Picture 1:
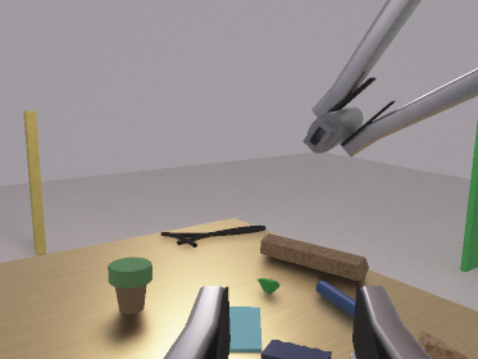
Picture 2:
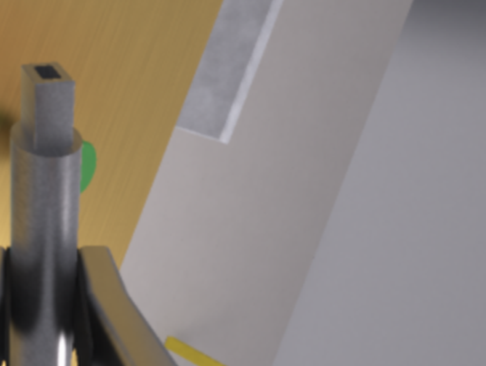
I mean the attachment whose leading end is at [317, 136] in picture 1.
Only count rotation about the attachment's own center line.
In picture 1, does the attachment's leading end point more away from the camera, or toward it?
Toward
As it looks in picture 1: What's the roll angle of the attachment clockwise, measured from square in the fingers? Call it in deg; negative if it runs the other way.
-13
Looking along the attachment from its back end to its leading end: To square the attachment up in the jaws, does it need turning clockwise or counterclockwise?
Counterclockwise
